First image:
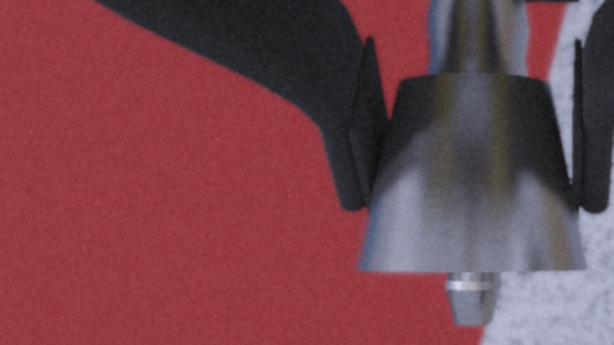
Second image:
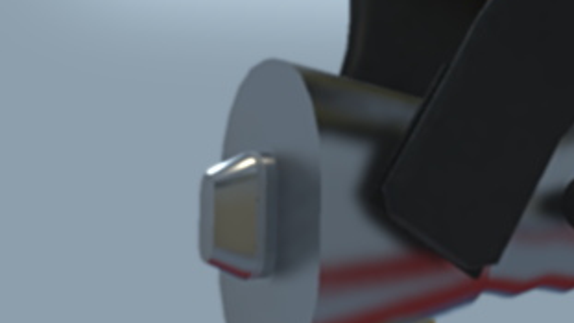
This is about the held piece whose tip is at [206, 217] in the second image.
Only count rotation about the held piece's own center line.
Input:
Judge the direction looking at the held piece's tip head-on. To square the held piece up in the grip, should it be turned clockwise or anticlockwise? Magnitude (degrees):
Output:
0°
